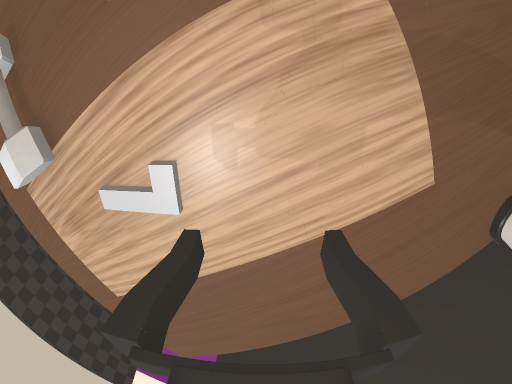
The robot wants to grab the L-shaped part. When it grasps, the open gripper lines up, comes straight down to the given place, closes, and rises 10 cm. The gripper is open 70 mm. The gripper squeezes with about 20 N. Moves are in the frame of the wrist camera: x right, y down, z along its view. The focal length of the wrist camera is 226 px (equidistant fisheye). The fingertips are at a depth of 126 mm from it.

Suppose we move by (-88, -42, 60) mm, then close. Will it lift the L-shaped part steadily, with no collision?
No.
